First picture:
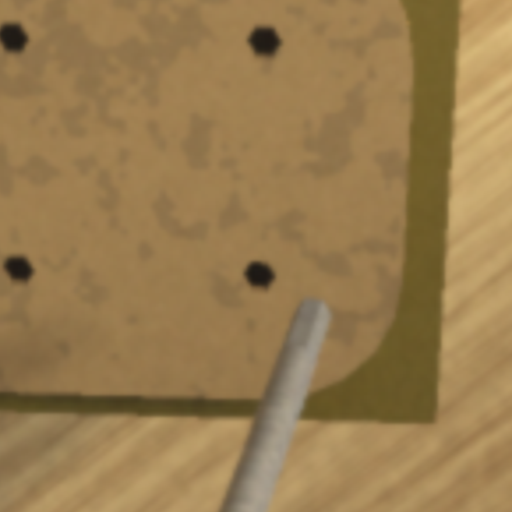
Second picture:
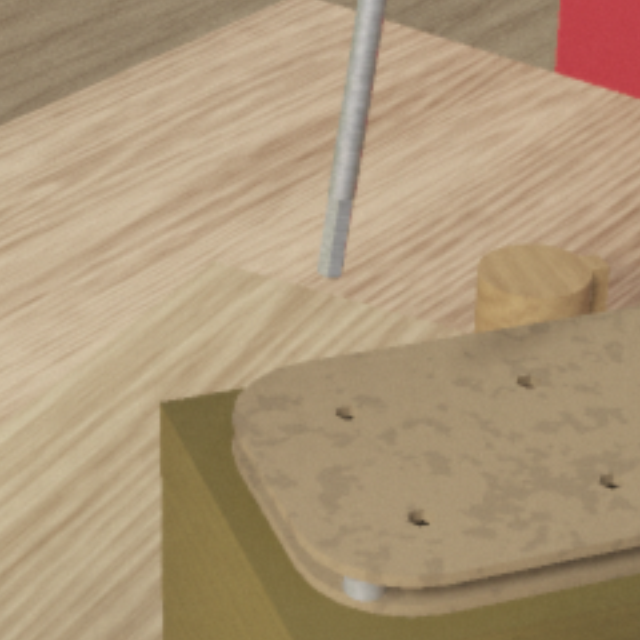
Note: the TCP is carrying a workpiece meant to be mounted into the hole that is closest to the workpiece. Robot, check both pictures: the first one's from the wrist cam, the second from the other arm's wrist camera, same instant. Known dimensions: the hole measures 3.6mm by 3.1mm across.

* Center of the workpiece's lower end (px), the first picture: [313, 312]
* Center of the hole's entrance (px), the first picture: [258, 276]
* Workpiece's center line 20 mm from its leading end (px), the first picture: [276, 417]
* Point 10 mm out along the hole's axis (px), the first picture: [257, 311]
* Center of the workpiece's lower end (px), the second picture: [329, 274]
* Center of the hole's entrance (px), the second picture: [348, 412]
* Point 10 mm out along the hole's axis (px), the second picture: [351, 343]
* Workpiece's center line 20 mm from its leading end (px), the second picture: [354, 113]
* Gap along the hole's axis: 23.2 mm
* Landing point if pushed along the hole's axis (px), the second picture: [324, 441]
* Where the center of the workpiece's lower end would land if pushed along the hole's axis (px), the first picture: [310, 229]

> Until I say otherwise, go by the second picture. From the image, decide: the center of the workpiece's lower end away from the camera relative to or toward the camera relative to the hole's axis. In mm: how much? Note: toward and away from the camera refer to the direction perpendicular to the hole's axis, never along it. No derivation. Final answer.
6.6 mm toward

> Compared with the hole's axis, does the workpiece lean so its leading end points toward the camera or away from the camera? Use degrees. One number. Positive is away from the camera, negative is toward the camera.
-7

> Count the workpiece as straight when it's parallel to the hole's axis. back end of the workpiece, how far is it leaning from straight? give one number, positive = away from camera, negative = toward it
+7°

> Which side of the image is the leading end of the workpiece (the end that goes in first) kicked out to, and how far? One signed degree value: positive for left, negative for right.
7°

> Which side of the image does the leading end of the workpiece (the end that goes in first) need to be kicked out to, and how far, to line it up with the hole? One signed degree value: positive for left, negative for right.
-7°

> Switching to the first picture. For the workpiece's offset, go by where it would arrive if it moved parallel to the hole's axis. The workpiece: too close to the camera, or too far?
Too close

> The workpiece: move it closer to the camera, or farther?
Farther

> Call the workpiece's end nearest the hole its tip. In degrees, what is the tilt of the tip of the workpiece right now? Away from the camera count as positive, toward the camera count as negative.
-4°

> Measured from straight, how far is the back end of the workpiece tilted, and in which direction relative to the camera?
4°, away from the camera
